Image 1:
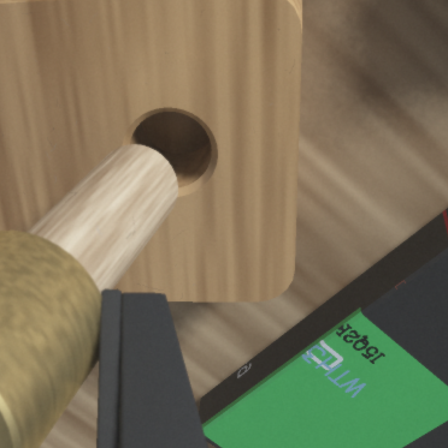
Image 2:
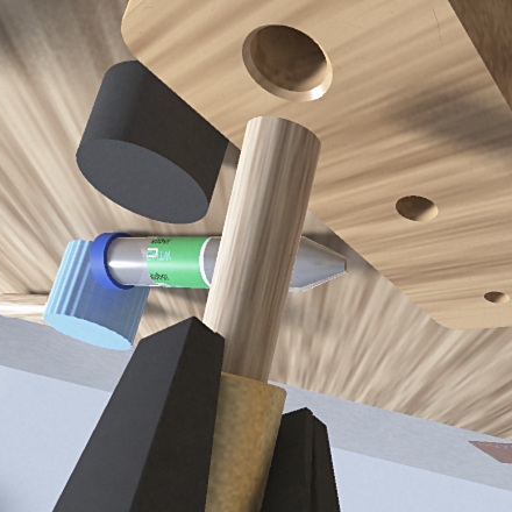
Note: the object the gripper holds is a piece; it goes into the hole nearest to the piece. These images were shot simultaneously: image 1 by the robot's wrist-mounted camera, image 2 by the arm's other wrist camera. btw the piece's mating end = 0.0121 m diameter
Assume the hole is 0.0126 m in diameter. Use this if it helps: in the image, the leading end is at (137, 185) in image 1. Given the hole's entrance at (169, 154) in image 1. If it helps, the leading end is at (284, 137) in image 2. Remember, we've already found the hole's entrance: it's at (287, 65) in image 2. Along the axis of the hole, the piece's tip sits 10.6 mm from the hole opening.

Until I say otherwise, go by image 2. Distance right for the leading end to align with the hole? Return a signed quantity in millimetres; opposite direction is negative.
-2.6
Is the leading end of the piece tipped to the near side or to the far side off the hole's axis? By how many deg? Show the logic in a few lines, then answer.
If it were straight, the piece would be seen about 54° from end-on
It's seen about 66° from end-on
Its rear end leans 66 - 54 = 12° to the far side, so its leading end points to the near side
Answer: near side, 12°
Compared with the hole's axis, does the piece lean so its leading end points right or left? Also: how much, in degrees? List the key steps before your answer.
Leading end at (284, 137)
50 mm back along its center line: (214, 444)
If it were straight, that would be at (199, 438)
The difference has a component of 18.0 px right
At about 6.72 px/mm, that's 18.0 / 6.72 = 2.7 mm
Its rear end leans asin(2.7 / 50) = 3° that way, so its leading end points left
Answer: left, 3°
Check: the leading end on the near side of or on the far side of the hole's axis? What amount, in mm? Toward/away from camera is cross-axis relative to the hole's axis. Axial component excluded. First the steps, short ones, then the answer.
Image 2: leading end at (284, 137), hole at (287, 65)
Image 1: leading end at (137, 185), hole at (169, 154)
Let g be the gap along the axis, d the offset away from image 2's camera, and s the offset to the right in image 2
s ≈ 2.6 mm
In image 2 it looks 9.4 mm out along the axis: 0.75 g + 0.66 d - 0.01 s = 9.4
In image 1 it looks 5.4 mm out along the axis: 0.45 g - 0.55 d + 0.71 s = 5.4
Solving: g = 10.6 mm, d = 2.2 mm
Answer: far side, 2.2 mm
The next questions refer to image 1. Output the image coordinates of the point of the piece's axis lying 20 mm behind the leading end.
(88, 241)
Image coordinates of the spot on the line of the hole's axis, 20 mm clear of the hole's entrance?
(152, 220)
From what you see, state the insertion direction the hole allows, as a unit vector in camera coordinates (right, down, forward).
[0.16, -0.64, 0.75]
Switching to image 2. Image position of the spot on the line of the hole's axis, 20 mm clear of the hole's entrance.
(255, 176)
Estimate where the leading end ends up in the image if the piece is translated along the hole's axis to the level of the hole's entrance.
(300, 82)
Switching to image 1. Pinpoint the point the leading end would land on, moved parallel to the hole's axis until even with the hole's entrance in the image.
(147, 152)
